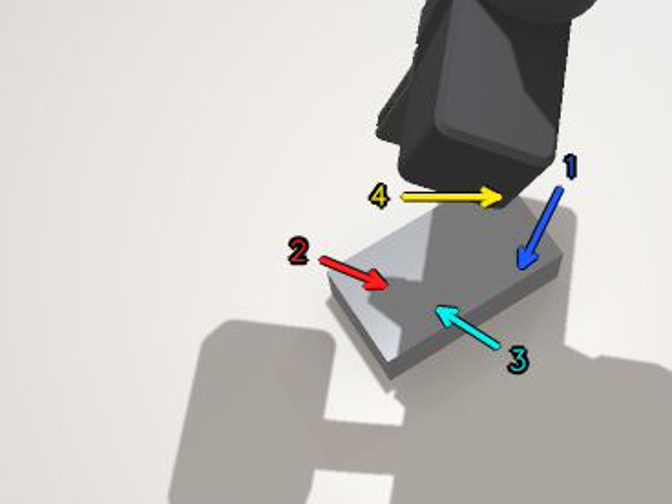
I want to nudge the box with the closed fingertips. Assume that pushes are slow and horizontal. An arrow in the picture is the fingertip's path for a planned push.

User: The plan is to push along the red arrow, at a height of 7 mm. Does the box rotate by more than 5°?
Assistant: Yes

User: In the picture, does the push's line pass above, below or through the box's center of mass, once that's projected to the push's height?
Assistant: Below it

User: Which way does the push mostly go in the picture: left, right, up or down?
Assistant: right

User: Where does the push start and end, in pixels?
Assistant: From [322, 259] to [383, 284]
